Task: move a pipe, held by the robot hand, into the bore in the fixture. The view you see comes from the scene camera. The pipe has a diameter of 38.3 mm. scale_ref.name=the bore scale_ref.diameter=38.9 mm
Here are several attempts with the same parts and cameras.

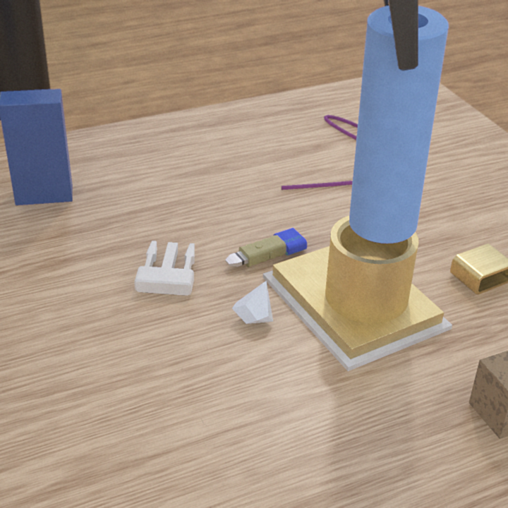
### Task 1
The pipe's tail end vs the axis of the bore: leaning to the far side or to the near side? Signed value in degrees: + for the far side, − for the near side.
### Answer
-2.5
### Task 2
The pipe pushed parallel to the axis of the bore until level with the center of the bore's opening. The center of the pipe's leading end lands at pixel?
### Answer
x=380, y=237
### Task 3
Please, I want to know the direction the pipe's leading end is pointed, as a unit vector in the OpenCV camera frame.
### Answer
[0.00, 0.77, 0.64]
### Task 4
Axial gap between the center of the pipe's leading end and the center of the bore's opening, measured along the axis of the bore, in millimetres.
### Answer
10.9 mm

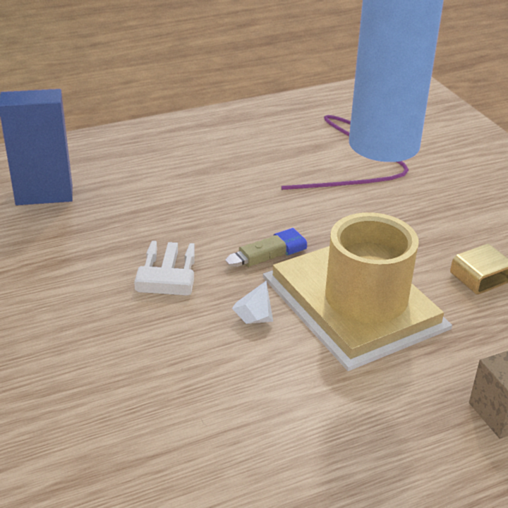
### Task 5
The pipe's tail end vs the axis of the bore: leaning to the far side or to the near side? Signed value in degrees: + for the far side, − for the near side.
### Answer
-0.9
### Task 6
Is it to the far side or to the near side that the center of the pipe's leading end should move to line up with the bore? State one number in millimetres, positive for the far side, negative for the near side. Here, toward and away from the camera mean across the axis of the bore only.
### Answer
-7.4
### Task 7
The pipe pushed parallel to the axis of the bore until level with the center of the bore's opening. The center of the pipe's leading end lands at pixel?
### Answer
x=373, y=229
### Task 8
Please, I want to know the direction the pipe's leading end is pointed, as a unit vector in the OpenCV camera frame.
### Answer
[-0.02, 0.79, 0.61]
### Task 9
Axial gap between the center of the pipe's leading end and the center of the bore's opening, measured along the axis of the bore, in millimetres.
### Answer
57.2 mm

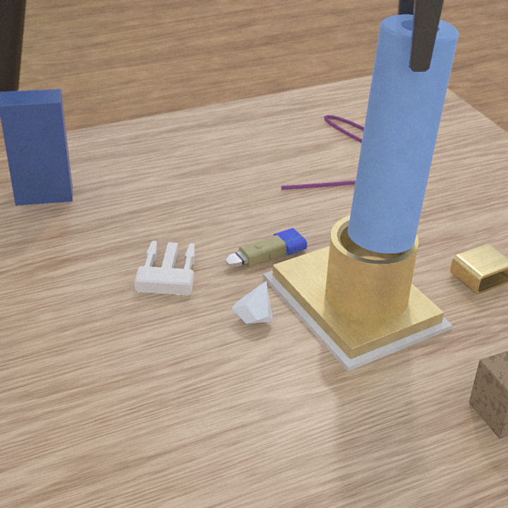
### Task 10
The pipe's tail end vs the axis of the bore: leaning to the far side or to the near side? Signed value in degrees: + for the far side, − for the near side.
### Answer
4.5
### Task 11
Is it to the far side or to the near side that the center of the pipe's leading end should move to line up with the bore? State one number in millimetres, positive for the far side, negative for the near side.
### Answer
2.2
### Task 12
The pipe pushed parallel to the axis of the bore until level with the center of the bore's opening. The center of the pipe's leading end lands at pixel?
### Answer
x=380, y=240
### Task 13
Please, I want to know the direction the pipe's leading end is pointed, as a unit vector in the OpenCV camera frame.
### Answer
[-0.08, 0.84, 0.54]
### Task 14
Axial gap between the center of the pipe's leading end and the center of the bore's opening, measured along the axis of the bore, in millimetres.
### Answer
3.8 mm

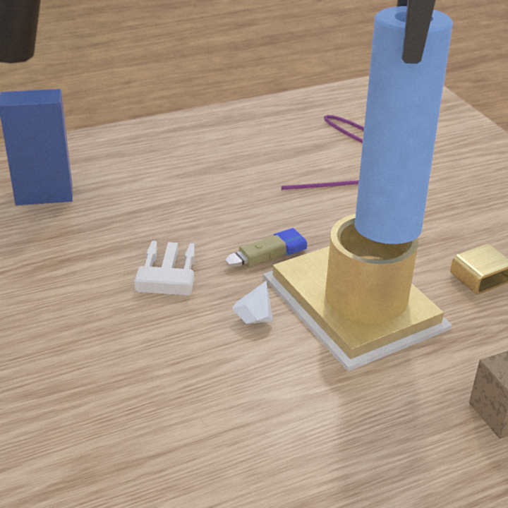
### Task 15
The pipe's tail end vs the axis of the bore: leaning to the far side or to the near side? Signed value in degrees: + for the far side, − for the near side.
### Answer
4.0
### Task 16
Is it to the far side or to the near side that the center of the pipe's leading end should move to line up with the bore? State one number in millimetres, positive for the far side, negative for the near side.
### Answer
-5.3
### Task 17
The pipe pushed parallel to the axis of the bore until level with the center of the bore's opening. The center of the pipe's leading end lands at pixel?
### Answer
x=387, y=233
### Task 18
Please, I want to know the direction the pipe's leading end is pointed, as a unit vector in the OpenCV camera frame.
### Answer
[-0.02, 0.84, 0.54]
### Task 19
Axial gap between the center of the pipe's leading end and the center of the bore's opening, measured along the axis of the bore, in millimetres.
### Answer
5.4 mm

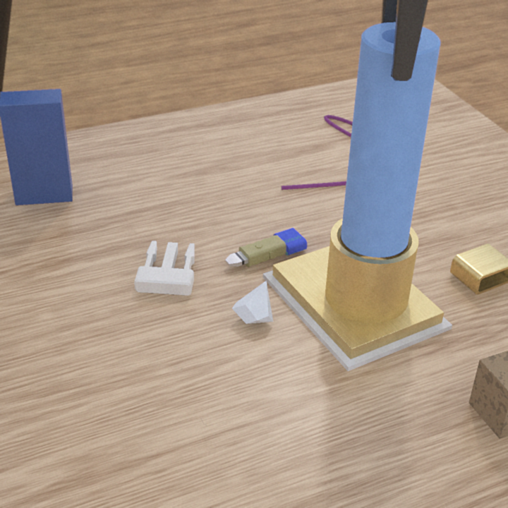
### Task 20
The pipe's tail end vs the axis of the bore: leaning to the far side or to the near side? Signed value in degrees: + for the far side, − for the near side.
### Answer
0.0
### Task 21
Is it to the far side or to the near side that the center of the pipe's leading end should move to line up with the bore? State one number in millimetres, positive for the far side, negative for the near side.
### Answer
0.0
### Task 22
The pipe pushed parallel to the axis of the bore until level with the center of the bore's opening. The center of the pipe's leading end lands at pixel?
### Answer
x=374, y=237
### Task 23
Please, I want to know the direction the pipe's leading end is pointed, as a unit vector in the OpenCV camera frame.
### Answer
[-0.02, 0.80, 0.60]
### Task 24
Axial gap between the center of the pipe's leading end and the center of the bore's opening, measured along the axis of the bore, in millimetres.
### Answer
0.2 mm

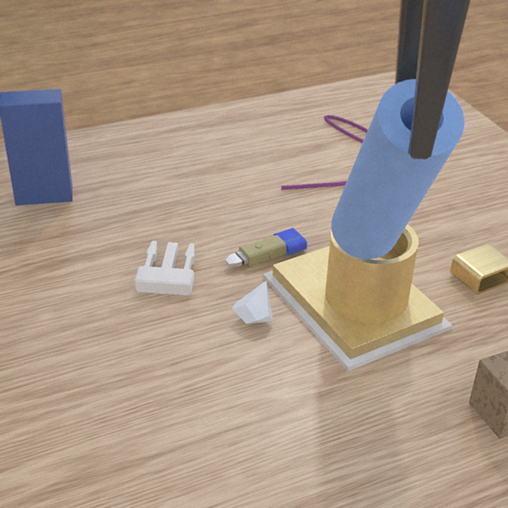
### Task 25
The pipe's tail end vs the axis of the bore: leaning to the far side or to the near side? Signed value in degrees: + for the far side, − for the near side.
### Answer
-30.0
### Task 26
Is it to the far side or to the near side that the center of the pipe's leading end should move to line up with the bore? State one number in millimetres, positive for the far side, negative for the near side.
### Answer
5.8
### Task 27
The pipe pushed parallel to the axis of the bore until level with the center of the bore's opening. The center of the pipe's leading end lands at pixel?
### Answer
x=363, y=241
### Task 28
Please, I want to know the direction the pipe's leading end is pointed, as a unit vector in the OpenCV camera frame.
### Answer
[-0.09, 0.37, 0.92]
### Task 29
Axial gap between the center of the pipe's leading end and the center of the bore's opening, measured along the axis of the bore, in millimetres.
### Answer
10.0 mm

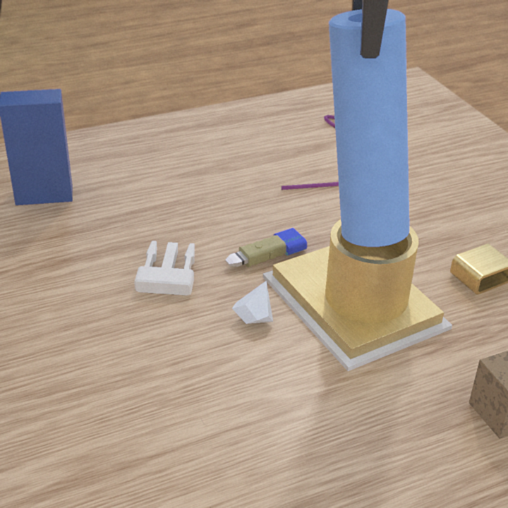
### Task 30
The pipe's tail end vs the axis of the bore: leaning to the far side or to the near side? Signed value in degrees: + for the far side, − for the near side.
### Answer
7.6
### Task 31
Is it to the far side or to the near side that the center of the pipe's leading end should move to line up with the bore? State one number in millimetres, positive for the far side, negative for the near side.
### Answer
0.0
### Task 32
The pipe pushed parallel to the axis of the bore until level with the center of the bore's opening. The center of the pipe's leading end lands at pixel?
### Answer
x=374, y=237
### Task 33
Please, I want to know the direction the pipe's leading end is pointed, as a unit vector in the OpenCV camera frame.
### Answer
[0.10, 0.88, 0.47]
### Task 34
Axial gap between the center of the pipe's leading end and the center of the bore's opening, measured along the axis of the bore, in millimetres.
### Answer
4.6 mm

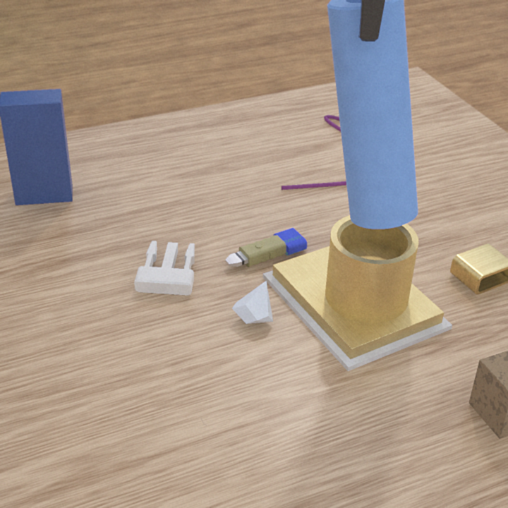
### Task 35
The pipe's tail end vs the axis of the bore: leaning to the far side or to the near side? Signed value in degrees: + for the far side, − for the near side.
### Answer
8.0
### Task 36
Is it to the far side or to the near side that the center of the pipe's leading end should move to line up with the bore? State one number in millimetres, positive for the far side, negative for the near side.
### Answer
-5.6
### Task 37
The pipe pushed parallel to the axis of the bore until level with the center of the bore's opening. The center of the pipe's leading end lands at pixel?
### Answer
x=381, y=232
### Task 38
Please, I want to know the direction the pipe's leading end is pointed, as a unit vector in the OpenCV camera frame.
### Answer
[0.15, 0.88, 0.45]
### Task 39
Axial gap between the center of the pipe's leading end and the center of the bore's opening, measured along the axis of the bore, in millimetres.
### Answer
12.9 mm
